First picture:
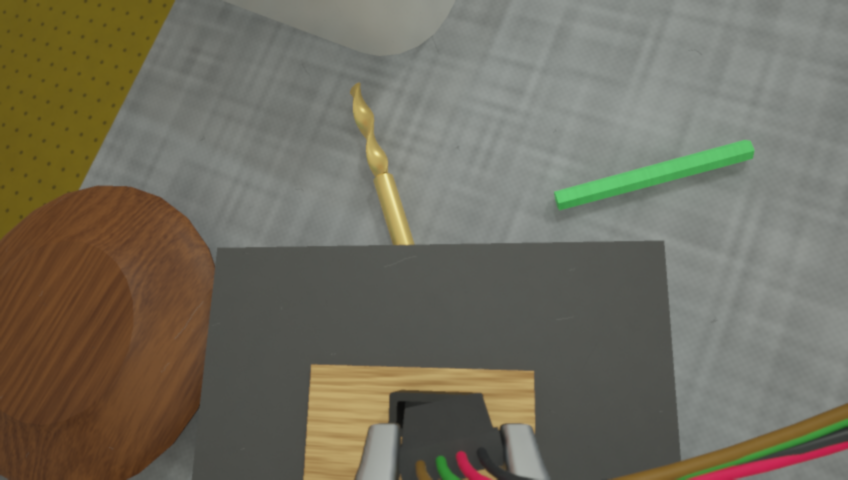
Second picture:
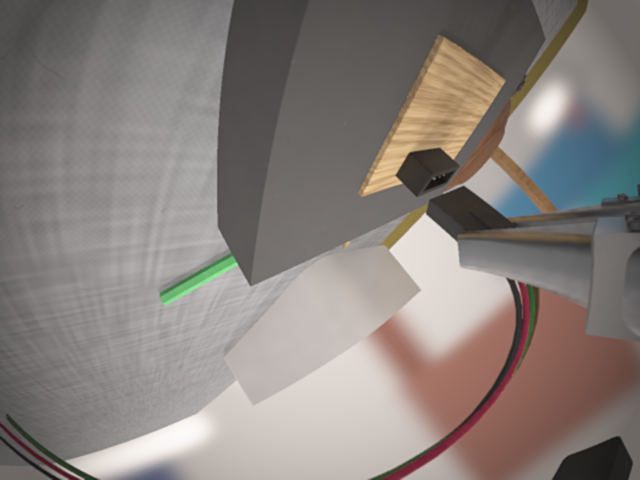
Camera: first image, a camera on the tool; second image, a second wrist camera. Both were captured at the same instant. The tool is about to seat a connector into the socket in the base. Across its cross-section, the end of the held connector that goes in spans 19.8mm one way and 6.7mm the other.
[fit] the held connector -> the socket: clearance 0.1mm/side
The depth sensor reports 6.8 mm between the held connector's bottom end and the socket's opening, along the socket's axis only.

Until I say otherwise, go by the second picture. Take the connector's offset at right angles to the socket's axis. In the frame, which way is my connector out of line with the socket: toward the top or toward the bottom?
bottom

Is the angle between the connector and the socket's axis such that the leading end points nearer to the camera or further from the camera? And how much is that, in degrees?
16° further

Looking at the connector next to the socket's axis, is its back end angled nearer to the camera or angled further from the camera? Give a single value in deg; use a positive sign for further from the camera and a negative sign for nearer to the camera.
-16

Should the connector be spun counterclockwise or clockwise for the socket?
Clockwise

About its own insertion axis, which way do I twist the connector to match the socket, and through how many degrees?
Clockwise, through 12 degrees.

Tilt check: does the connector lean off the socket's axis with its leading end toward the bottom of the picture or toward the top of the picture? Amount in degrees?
8° down

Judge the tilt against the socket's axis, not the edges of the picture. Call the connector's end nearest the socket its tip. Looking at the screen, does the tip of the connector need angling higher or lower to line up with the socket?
Higher

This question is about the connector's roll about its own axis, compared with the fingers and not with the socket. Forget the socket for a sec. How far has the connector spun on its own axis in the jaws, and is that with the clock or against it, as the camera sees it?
12 degrees against the clock

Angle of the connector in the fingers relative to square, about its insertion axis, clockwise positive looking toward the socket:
-12°

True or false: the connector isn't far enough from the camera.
True

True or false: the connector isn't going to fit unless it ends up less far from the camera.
False
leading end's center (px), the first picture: (445, 412)
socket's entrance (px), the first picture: (433, 416)
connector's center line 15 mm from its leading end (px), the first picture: (448, 437)
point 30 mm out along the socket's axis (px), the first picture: (408, 431)
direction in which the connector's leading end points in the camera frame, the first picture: [0.00, -0.03, 1.00]
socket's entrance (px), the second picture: (440, 180)
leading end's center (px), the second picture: (445, 198)
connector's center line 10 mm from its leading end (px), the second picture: (466, 215)
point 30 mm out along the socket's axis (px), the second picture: (496, 240)
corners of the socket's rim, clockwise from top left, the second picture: (432, 177), (455, 170), (446, 182), (422, 192)
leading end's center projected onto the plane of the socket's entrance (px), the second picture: (432, 185)
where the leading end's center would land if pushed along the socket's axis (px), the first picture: (449, 410)
